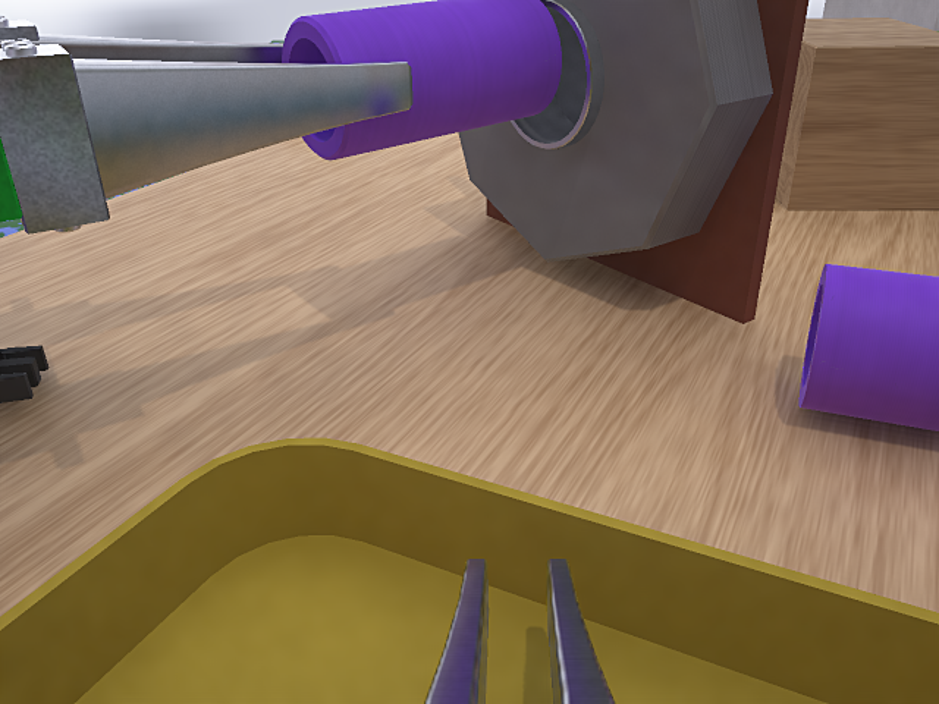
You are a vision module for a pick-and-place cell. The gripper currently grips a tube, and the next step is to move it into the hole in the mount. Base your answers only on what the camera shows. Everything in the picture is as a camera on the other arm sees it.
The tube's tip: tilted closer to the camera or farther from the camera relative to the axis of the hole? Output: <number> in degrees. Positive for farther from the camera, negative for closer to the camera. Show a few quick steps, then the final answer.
If it were straight, the tube would be seen about 51° from end-on
It's seen about 50° from end-on
Its back end leans 51 - 50 = 1° closer to the camera, so its tip points farther from the camera
Answer: 1

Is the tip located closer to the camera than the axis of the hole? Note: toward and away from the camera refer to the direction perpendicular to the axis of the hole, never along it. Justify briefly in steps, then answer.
Tip at (521, 55), hole at (541, 76)
Gap along the axis ≈ 2.3 mm
Pushed straight in, it lands at (526, 54)
Its miss has a component of 12.1 px farther from the camera
Scale that way ≈ 1.96 px/mm
Offset = 12.1 / 1.96 = 6.2 mm
Answer: No

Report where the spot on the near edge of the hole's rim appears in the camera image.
(586, 71)

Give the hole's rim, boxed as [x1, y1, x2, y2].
[501, 5, 586, 143]

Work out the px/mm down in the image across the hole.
3.2

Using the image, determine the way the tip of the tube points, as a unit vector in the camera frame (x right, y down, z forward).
[0.80, -0.32, 0.51]

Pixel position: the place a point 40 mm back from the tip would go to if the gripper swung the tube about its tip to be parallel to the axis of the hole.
(419, 69)

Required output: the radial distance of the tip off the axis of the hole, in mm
9.6 mm
